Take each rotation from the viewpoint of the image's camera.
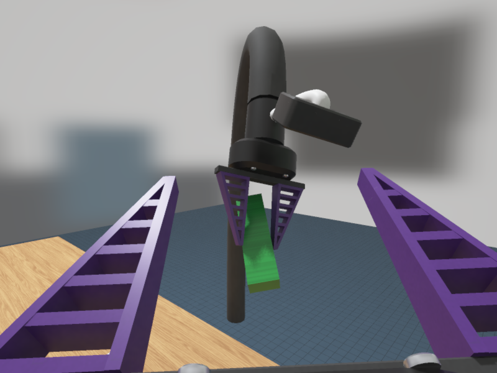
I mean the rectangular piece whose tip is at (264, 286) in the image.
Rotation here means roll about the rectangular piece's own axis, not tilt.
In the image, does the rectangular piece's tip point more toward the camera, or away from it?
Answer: toward
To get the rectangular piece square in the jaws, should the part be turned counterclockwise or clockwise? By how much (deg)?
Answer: clockwise, 30 degrees
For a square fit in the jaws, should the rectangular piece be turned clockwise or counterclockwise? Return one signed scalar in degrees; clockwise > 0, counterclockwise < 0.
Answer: 30
